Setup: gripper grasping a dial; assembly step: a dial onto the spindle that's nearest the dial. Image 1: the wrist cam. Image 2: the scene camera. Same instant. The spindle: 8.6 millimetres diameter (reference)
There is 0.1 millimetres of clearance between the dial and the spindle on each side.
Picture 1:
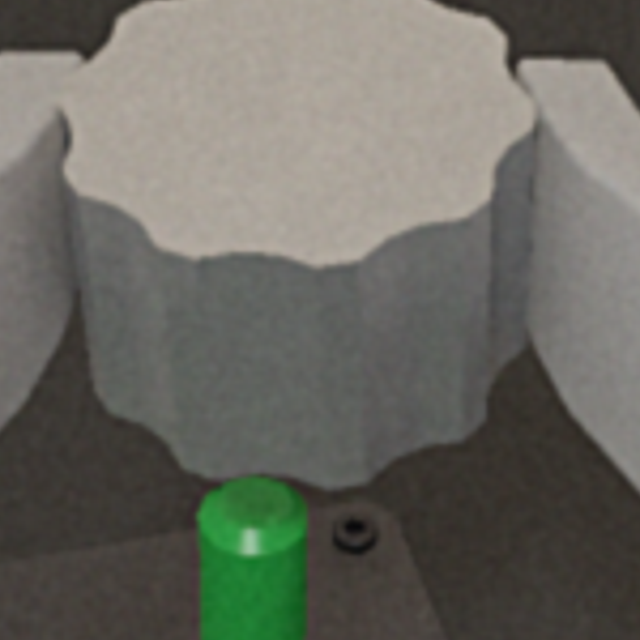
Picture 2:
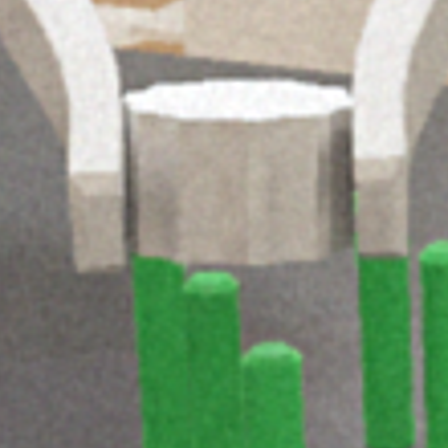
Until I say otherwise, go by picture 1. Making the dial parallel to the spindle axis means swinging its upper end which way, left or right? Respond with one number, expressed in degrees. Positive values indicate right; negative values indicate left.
3

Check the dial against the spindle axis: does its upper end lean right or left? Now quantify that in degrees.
Left, 3 degrees

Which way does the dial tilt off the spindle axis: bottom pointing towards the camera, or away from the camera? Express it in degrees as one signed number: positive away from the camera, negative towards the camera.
6

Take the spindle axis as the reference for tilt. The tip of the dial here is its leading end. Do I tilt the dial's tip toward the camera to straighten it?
Yes.

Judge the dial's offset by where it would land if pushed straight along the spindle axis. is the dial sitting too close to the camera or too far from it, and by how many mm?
too far from the camera, 1.7 mm

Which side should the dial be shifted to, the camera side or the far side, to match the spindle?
The camera side, 1.7 mm.
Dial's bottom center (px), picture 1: (304, 317)
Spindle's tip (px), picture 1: (253, 502)
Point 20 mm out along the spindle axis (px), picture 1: (253, 299)
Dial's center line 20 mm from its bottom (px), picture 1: (293, 109)
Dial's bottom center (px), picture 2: (238, 243)
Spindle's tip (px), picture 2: (270, 350)
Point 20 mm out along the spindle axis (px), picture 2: (264, 218)
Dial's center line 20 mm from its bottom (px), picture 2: (239, 104)
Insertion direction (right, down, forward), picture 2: [0.07, 0.91, 0.42]
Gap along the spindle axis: 17.0 mm
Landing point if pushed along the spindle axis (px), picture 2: (244, 355)
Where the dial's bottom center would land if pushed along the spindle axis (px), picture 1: (302, 487)

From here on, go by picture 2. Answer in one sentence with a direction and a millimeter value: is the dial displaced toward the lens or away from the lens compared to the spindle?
It is displaced 1.7 mm toward the lens.
